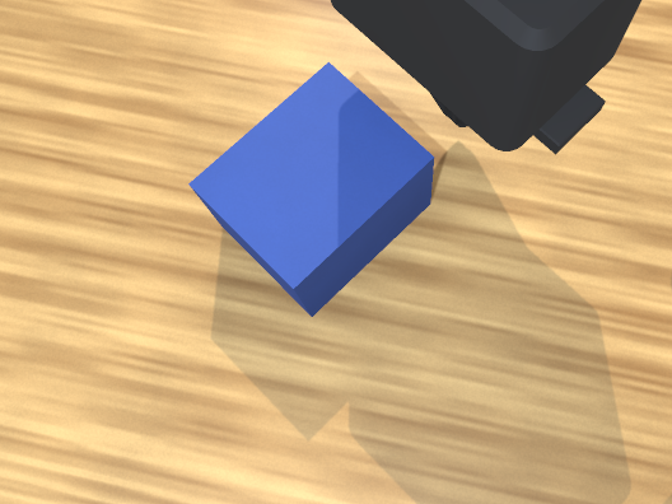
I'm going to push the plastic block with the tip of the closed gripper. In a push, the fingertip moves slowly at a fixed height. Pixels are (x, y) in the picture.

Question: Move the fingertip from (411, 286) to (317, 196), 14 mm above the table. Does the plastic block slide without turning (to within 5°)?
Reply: Yes.
